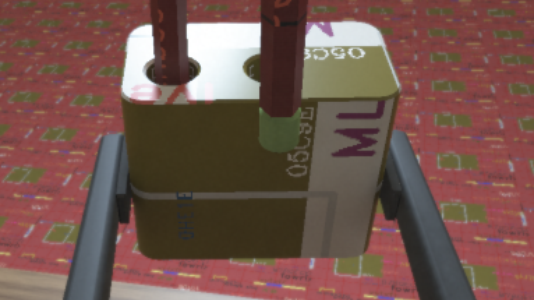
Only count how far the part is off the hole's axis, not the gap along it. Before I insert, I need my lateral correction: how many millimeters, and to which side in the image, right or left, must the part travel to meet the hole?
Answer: 2.2 mm, left
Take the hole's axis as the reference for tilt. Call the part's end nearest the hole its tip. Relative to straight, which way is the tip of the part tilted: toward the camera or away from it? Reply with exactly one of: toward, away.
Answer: away
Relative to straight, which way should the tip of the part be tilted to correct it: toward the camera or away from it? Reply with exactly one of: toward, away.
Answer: toward
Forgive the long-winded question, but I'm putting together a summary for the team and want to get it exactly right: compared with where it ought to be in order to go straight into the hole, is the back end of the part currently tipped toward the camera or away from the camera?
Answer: Toward
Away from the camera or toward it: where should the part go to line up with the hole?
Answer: Away from it
